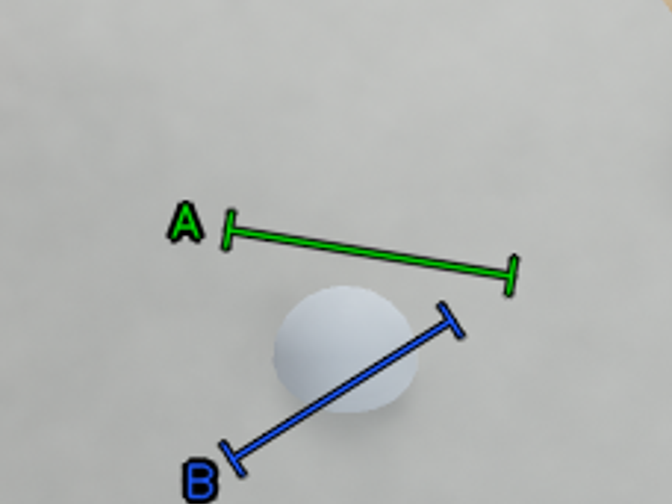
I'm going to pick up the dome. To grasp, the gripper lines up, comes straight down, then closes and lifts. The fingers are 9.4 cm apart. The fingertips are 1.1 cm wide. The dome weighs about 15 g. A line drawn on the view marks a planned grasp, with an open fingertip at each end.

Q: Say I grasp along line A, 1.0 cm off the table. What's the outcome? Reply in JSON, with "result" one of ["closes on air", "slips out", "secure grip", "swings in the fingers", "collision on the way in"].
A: {"result": "closes on air"}
